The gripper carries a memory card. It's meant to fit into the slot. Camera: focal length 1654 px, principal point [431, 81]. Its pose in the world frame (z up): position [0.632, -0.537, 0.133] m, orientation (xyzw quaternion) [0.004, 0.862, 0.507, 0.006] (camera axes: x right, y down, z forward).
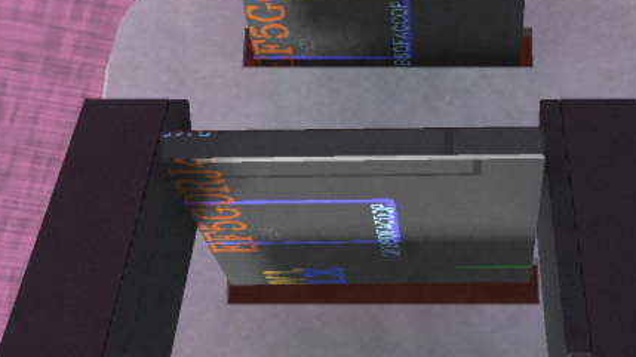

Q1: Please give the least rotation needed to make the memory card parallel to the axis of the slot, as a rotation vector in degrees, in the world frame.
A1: [8, 0, -1]
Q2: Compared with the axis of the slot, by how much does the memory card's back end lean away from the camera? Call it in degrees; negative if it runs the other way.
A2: -8.0
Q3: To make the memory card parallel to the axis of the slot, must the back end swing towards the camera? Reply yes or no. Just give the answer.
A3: No
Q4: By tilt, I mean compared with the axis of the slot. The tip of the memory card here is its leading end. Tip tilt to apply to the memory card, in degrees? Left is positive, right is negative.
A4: +1.7°
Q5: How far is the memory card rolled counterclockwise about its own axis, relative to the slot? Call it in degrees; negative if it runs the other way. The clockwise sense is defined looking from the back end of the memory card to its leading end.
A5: 0.4
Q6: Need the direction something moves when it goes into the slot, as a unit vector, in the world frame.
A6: [0.00, 1.00, 0.00]
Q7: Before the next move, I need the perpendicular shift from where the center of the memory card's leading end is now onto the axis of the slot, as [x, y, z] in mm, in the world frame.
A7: [0.1, 0.0, -1.3]
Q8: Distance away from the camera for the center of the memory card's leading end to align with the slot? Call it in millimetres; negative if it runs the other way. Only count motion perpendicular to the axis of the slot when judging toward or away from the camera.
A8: 1.3
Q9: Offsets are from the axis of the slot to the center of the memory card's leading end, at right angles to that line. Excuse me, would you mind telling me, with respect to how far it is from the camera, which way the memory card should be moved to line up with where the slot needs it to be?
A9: Farther from the camera
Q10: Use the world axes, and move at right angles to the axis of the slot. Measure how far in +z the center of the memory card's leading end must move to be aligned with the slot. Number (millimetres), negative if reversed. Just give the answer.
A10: -1.3
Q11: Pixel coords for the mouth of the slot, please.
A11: [382, 281]
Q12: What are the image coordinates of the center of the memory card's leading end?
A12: [380, 271]
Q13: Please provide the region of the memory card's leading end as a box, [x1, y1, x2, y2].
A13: [231, 257, 530, 285]
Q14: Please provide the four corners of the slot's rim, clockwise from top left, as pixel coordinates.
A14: [228, 257], [538, 258], [539, 304], [225, 304]
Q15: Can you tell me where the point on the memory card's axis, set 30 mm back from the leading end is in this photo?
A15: [354, 153]
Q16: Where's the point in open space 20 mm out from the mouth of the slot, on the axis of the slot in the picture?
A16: [371, 177]
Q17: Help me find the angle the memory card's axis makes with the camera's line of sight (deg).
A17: 14.7 degrees
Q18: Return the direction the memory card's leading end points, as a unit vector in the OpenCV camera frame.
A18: [0.03, 0.36, 0.93]
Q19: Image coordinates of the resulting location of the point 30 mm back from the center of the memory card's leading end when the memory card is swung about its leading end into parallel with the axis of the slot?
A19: [361, 92]
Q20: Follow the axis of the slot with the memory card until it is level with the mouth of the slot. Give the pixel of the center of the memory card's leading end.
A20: [383, 295]
